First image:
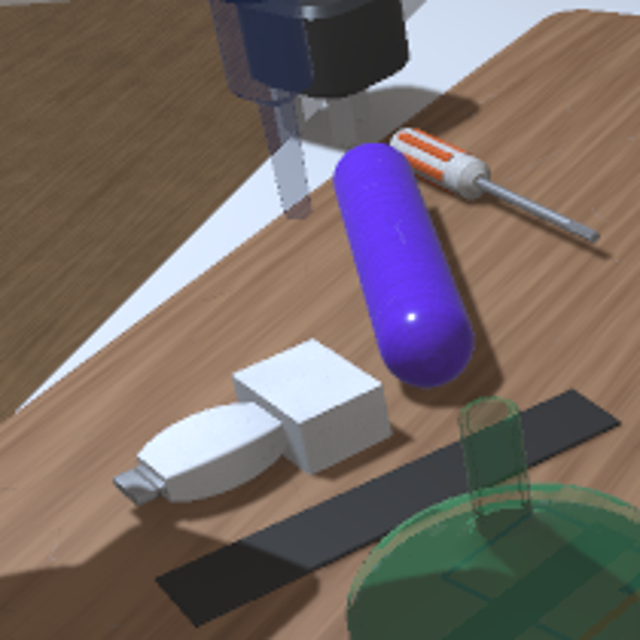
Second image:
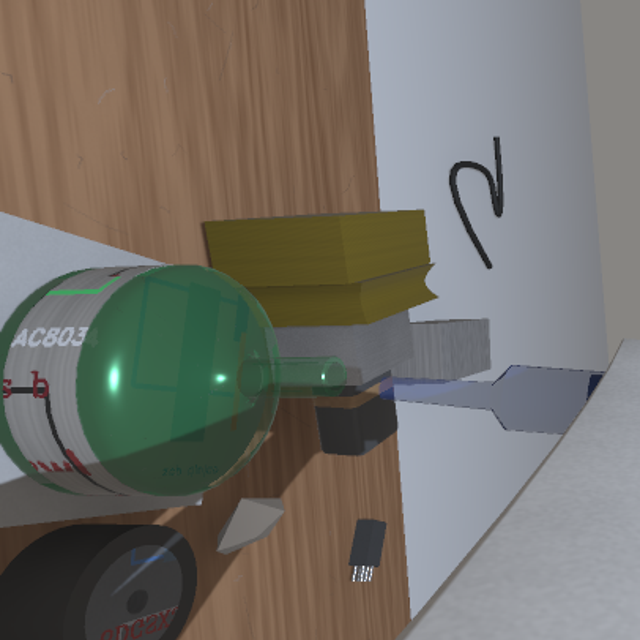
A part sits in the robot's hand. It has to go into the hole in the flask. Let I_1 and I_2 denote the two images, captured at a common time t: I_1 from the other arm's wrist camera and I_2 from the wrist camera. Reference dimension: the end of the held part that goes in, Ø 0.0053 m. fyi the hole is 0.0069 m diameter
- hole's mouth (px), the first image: (488, 412)
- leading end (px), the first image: (298, 212)
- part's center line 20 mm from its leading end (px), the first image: (275, 101)
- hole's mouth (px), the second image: (335, 376)
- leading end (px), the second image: (384, 387)
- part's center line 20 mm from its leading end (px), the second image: (489, 395)
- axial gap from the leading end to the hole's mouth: 29.4 mm
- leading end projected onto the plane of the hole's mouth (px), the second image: (238, 390)
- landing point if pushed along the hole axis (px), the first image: (330, 370)
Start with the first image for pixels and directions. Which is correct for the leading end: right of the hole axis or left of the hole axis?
left
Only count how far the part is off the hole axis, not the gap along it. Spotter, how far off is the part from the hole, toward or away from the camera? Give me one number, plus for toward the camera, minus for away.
-20.8 mm
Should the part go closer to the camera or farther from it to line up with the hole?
Closer
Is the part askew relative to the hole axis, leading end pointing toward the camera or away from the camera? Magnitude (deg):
8° away
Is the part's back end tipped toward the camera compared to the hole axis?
yes
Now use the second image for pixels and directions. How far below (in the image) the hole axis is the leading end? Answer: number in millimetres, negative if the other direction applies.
2.5
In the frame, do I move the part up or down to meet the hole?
up
